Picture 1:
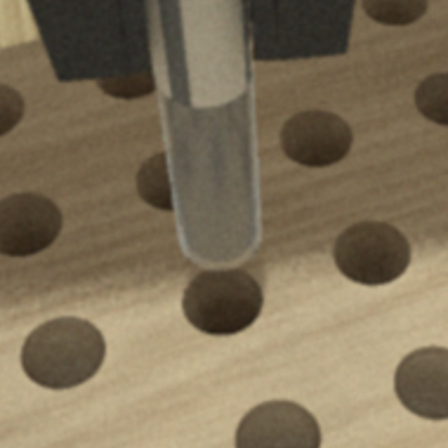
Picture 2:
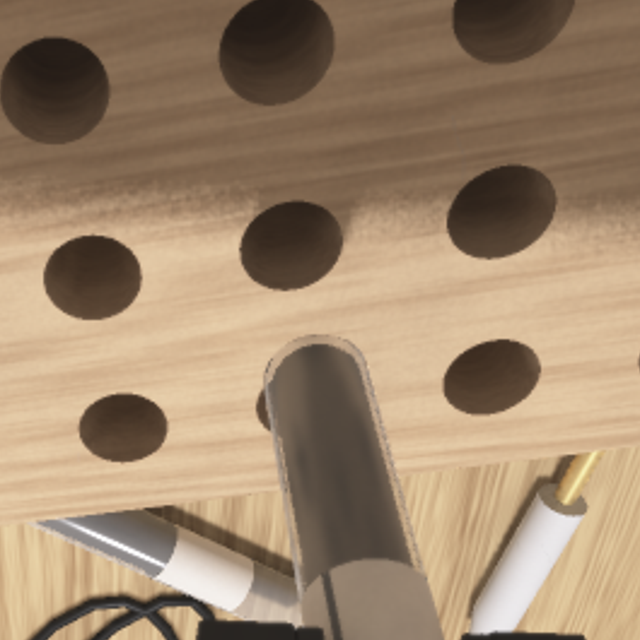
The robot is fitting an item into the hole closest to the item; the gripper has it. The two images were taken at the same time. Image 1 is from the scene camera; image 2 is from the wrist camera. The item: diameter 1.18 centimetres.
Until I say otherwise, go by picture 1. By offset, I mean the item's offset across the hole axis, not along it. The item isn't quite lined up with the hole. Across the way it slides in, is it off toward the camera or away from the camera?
toward

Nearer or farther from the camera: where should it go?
farther

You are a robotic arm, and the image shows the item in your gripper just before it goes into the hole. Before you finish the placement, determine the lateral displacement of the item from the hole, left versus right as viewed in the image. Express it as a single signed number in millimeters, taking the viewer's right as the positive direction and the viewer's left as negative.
+0.6 mm
